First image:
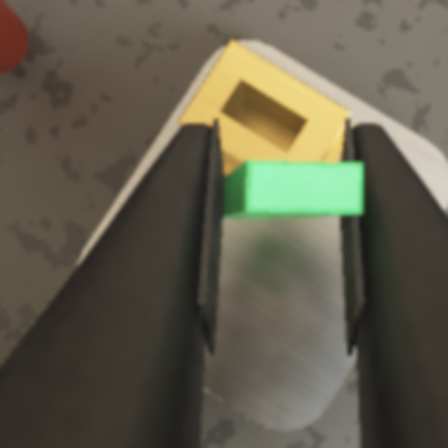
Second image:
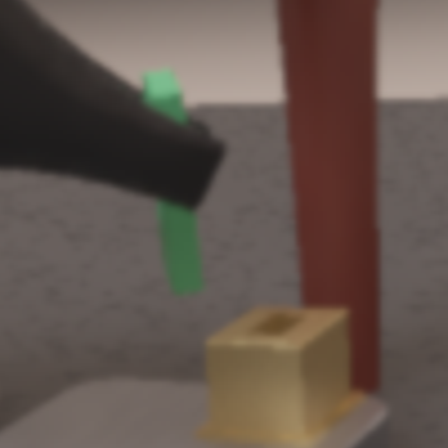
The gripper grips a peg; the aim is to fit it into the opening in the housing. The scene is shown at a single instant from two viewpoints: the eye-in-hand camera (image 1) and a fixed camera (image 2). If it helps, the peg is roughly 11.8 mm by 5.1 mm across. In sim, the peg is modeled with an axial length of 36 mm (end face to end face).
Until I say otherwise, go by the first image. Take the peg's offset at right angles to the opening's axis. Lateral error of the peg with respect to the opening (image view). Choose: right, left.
Left
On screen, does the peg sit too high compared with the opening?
No
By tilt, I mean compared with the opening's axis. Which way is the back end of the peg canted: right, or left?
It's canted right.
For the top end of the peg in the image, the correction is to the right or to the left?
left
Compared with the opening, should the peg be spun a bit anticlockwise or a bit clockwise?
clockwise
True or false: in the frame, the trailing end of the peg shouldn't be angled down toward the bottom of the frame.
True
